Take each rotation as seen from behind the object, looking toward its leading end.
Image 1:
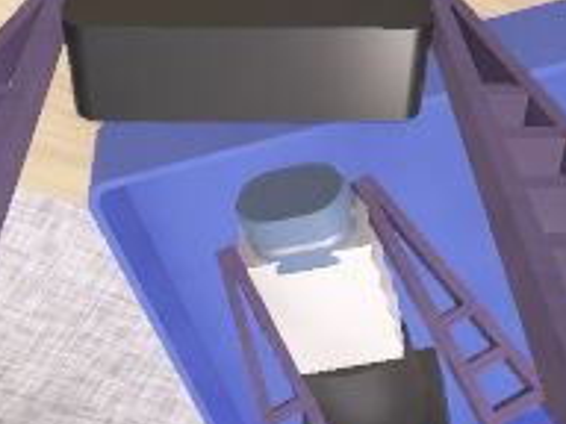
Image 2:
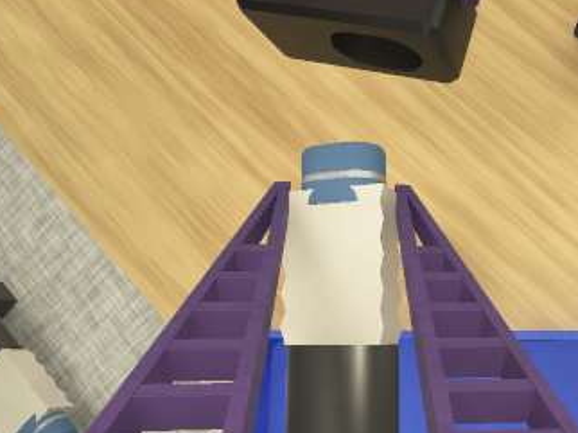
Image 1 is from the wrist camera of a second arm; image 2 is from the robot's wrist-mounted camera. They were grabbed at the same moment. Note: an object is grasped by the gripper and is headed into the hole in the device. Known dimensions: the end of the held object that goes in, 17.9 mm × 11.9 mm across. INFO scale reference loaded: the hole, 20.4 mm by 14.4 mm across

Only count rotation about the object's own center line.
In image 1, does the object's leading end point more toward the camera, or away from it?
Toward
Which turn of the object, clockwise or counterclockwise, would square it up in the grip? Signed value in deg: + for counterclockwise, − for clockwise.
-23
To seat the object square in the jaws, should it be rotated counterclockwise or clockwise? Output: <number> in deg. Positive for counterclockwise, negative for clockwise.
-23
